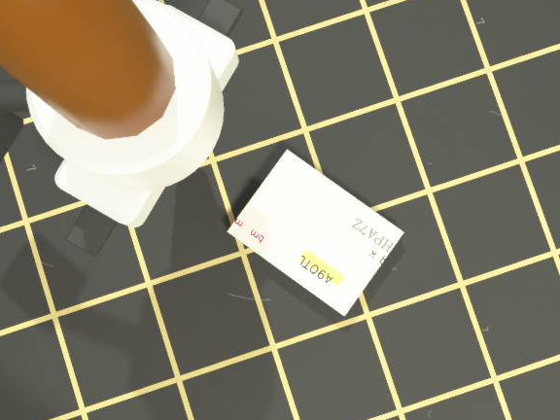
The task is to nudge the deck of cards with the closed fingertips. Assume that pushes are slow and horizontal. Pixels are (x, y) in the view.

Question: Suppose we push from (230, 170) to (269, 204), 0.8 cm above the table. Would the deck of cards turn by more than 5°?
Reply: No.
